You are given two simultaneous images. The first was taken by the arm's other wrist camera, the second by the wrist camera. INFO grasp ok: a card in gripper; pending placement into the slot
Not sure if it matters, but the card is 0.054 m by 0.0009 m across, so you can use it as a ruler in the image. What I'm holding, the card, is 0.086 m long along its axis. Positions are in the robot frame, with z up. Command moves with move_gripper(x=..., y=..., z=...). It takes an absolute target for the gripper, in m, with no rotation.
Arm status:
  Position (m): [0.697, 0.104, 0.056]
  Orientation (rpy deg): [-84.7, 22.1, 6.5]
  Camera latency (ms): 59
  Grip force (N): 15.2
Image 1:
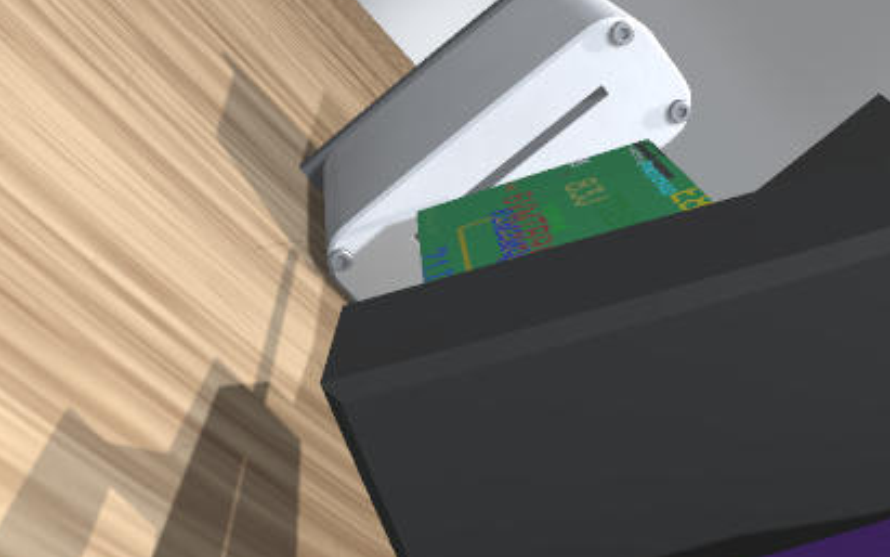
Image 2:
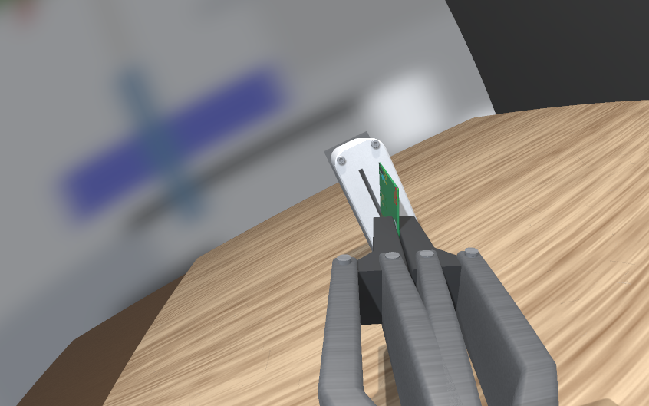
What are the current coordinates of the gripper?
[0.697, 0.104, 0.056]
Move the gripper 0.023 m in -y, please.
move_gripper(x=0.697, y=0.081, z=0.056)
